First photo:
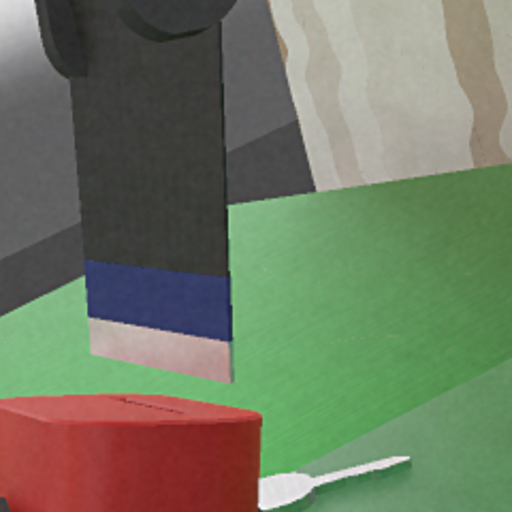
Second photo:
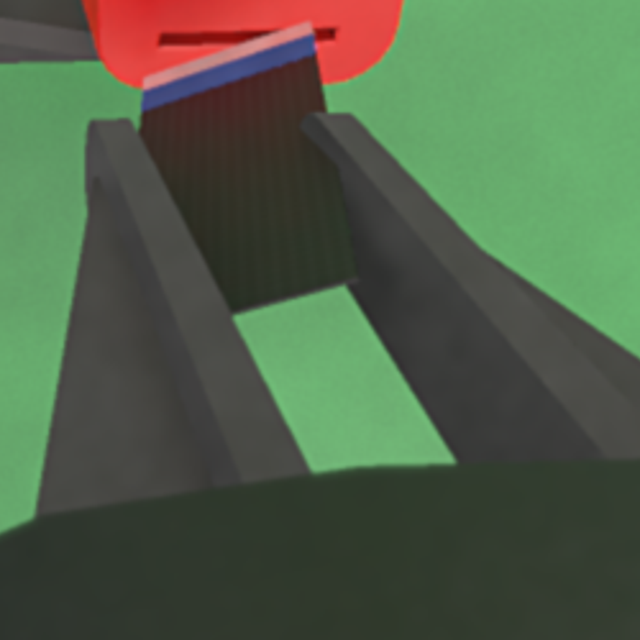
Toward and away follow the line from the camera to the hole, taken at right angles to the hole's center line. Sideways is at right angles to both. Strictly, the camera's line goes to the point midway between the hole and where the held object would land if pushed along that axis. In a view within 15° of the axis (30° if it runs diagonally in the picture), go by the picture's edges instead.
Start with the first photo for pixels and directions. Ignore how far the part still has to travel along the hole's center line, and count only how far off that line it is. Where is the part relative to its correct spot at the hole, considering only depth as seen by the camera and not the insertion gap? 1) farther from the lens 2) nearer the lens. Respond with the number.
2
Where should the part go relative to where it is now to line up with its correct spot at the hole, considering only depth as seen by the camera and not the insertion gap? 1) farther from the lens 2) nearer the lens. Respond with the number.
1
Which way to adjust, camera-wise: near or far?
Far.
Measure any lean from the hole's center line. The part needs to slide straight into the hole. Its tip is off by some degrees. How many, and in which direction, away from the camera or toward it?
15 degrees, away from the camera.
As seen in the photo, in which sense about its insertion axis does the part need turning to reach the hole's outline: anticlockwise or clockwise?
clockwise
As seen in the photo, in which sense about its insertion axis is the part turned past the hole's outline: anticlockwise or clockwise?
anticlockwise
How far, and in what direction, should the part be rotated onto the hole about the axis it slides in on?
24 degrees clockwise
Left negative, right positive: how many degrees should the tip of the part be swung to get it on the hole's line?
-5°
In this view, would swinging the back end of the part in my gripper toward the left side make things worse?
Yes
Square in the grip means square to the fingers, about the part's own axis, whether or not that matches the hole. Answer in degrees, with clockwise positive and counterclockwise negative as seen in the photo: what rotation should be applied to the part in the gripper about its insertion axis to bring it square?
+24°
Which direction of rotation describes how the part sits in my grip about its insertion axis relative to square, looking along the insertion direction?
Counterclockwise
